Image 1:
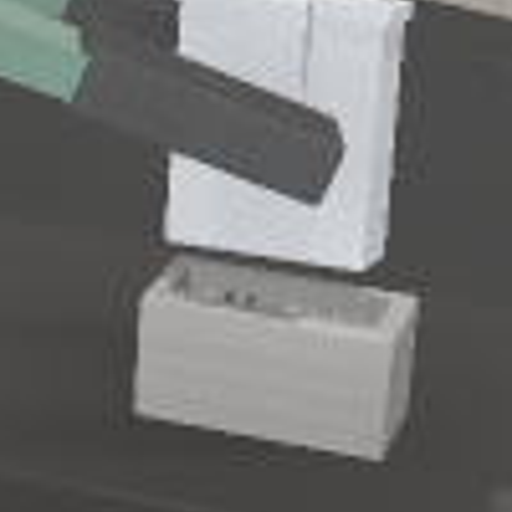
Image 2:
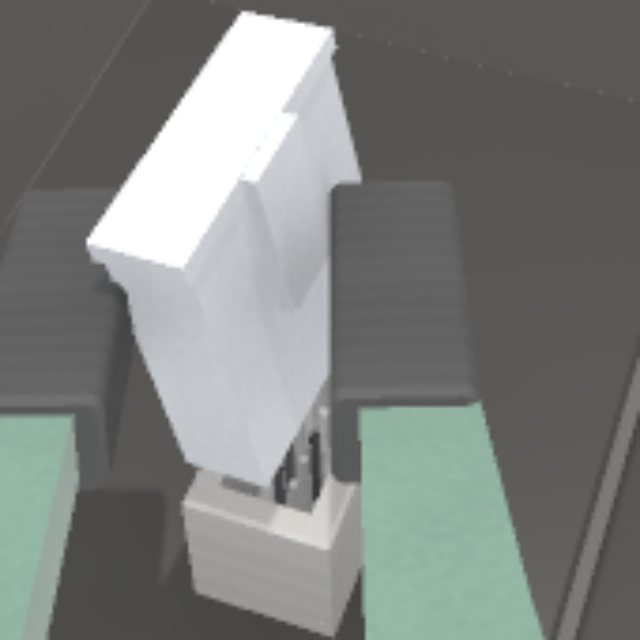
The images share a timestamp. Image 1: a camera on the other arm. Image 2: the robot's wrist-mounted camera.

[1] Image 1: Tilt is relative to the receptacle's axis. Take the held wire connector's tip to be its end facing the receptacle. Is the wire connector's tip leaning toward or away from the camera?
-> It's leaning toward the camera.

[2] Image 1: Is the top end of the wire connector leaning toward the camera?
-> No

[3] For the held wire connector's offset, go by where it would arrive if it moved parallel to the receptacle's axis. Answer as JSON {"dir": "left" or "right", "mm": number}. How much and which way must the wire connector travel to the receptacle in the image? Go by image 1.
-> {"dir": "right", "mm": 1.1}

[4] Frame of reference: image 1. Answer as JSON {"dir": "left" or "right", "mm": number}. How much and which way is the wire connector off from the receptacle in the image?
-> {"dir": "left", "mm": 1.1}

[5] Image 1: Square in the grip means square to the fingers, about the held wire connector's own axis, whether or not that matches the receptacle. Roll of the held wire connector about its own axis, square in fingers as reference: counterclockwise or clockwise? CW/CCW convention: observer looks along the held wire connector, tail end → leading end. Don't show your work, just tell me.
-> clockwise

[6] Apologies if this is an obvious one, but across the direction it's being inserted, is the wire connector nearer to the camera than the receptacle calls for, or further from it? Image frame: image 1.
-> further

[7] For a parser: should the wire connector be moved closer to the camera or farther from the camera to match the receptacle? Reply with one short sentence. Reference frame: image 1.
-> It should be moved closer to the camera.

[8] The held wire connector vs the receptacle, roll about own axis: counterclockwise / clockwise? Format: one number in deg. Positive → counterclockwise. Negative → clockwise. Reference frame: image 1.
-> -5

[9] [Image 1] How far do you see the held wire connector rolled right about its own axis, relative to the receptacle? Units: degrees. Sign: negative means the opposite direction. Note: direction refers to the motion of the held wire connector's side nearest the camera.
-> -5
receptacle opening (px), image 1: [281, 295]
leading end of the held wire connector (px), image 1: [274, 250]
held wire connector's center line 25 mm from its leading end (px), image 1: [291, 26]
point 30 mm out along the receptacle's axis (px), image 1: [301, 35]
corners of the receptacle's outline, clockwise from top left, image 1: [190, 264], [393, 299], [376, 327], [168, 290]
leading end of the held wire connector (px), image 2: [289, 364]
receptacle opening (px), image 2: [315, 386]
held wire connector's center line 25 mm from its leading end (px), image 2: [225, 165]
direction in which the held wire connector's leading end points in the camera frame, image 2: [0.18, 0.73, 0.66]
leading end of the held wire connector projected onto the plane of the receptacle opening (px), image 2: [291, 395]
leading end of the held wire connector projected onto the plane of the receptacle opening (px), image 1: [271, 287]

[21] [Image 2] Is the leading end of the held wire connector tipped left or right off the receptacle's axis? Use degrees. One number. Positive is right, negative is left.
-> +9

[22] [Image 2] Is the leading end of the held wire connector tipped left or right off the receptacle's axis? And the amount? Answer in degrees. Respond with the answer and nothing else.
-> right, 9°

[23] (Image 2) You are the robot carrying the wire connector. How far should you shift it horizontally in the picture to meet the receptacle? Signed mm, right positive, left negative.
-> +2.1 mm

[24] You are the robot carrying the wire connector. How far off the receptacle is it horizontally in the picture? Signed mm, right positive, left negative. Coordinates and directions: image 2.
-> -2.1 mm
